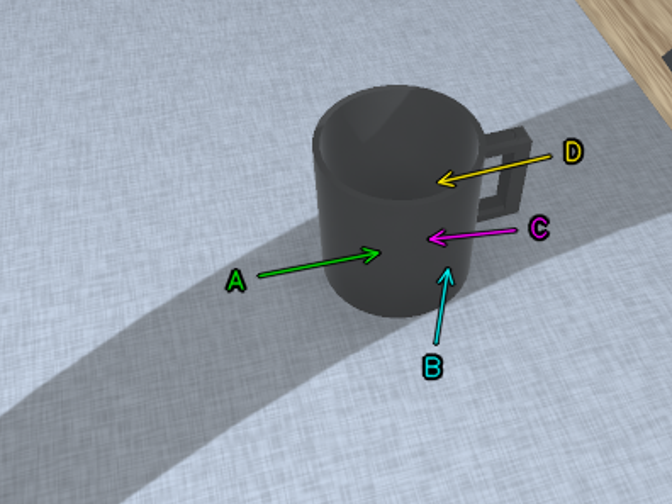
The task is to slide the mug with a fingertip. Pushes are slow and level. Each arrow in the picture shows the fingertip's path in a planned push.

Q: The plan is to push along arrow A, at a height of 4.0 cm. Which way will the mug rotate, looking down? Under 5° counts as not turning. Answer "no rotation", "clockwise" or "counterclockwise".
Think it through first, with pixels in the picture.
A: The push goes from (259, 276) to (377, 253).
In the picture, it goes mostly right.
The center of mass is at (408, 209).
The push's line passes below the center of mass.
Pushing right, below the center of mass, turns it counterclockwise.
Answer: counterclockwise
